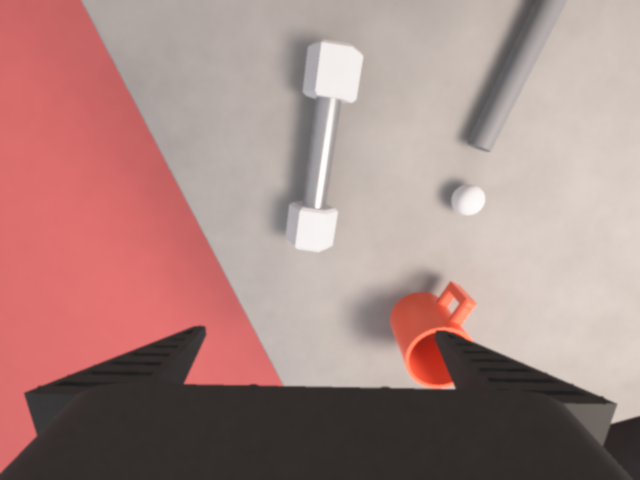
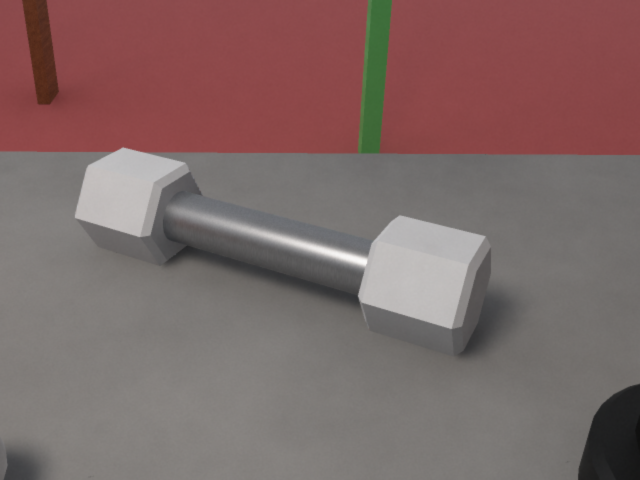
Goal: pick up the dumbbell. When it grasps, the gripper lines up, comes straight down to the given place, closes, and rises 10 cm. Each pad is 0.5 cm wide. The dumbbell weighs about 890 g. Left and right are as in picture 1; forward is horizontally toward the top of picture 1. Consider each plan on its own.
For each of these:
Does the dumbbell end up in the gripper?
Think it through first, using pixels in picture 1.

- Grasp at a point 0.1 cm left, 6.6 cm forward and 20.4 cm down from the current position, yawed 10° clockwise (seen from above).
Open fingertips: (271, 144) and (370, 165)
Their height above the table: 1.9 cm
Way in: clear.
The fingers overlap it by 1.4 cm from their tips.
Width at the pads: 2.3 cm
Once gripped, the pads press on it head-on.
Weight: about 890 g
Center of mass: (321, 154), 0.0 cm horizontally from the middle of where it's gripped
The pads can hold that.
Answer: Yes.

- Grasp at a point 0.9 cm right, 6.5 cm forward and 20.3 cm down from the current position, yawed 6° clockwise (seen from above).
Open fingertips: (280, 149) and (381, 161)
Their height above the table: 2.0 cm
Way in: clear.
The fingers overlap it by 1.3 cm from their tips.
Width at the pads: 2.3 cm
Once gripped, the pads press on it head-on.
Weight: about 890 g
Center of mass: (321, 154), 0.0 cm horizontally from the middle of where it's gripped
The pads can hold that.
Answer: Yes.

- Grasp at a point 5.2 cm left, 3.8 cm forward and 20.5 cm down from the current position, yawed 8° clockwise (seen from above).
Open fingertips: (221, 176) and (319, 191)
Their height above the table: 1.8 cm
Way in: a finger hits the dumbbell at (318, 196).
Answer: No.

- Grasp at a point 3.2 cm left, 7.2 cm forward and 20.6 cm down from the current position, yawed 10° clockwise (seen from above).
Open fingertips: (239, 138) and (339, 159)
Their height above the table: 1.7 cm
Way in: clear.
The fingers overlap it by 1.7 cm from their tips.
Width at the pads: 2.3 cm
Once gripped, the pads press on it head-on.
Weight: about 890 g
Center of mass: (321, 154), 0.1 cm horizontally from the middle of where it's gripped
The pads can hold that.
Answer: Yes.

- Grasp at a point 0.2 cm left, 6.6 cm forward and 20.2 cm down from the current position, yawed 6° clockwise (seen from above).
Open fingertips: (269, 148) and (371, 161)
Their height above the table: 2.1 cm
Way in: clear.
The fingers overlap it by 1.2 cm from their tips.
Width at the pads: 2.3 cm
Once gripped, the pads press on it head-on.
Weight: about 890 g
Center of mass: (321, 154), 0.1 cm horizontally from the middle of where it's gripped
The pads can hold that.
Answer: Yes.
